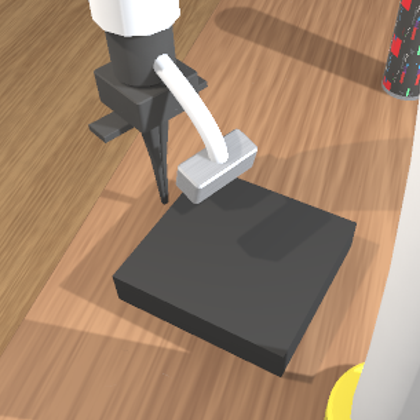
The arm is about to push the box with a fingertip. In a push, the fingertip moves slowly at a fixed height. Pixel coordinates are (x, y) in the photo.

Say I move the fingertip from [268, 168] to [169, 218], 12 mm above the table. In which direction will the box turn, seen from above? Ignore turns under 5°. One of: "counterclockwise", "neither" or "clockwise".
counterclockwise
